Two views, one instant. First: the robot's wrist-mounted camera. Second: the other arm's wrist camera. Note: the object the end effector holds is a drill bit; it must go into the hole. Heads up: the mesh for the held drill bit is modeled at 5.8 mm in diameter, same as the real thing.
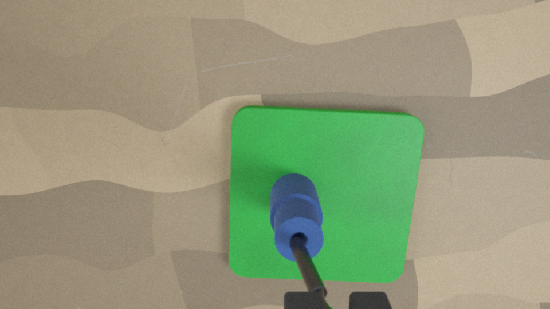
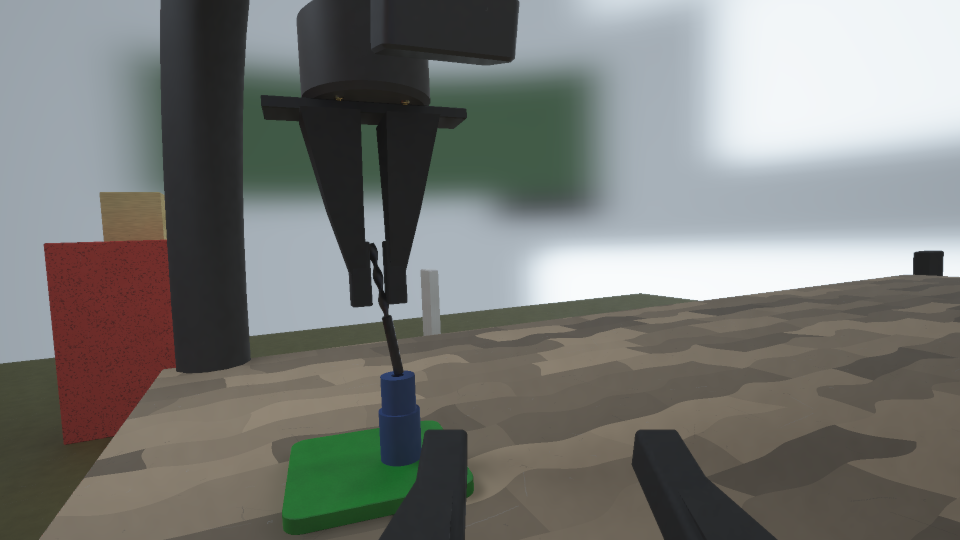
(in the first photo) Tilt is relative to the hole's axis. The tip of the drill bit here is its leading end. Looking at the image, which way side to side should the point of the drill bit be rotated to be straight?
Right

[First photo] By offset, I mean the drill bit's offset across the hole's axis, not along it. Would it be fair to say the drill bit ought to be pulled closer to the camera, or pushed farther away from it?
pulled

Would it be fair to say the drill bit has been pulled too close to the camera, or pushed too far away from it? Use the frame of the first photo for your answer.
pushed

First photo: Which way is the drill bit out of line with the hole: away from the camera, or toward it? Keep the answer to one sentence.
It is out of line away from the camera.

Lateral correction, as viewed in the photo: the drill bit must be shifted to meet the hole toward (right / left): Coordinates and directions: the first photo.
Right

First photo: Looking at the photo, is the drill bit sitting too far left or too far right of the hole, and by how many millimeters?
Too far left, 1.3 mm
